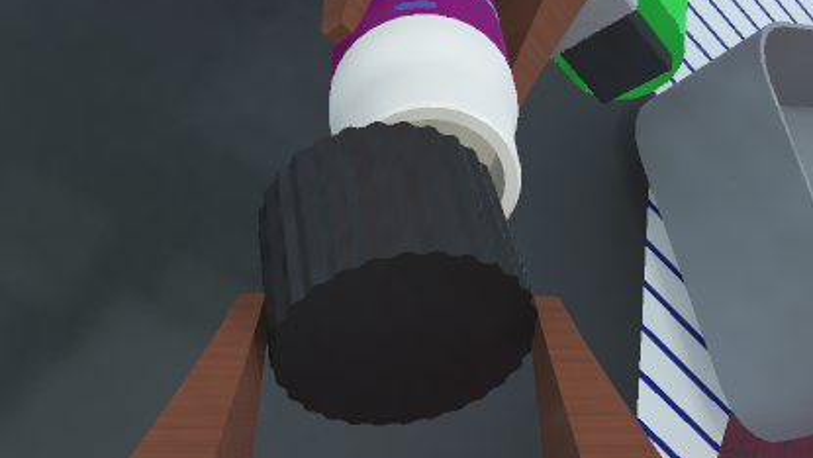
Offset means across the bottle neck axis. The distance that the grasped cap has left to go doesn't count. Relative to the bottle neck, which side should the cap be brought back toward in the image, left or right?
Right
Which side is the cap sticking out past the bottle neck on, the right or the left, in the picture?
left
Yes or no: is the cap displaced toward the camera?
Yes
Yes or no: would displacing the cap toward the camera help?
No
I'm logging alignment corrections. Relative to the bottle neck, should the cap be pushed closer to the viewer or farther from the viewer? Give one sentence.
It should be pushed farther from the viewer.
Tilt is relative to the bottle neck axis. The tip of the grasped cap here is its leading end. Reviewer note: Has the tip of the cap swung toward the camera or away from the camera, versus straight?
The tip has swung 9° toward the camera.
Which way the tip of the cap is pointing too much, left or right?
It points too much to the left.
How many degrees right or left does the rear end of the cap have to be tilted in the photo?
8° left.
